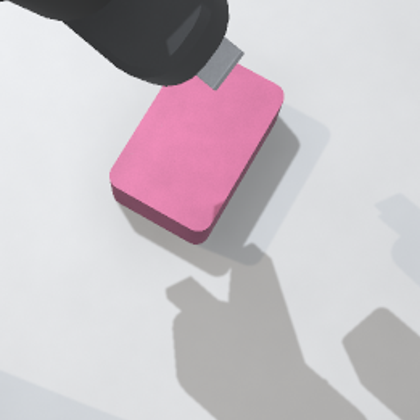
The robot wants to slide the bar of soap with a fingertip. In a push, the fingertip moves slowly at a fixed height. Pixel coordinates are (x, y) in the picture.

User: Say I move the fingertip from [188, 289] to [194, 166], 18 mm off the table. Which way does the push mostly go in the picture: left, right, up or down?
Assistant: up

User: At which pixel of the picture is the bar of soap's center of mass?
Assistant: [196, 145]

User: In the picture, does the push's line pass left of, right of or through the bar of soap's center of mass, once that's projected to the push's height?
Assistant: Through it

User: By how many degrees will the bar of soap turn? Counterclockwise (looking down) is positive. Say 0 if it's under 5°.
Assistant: 0
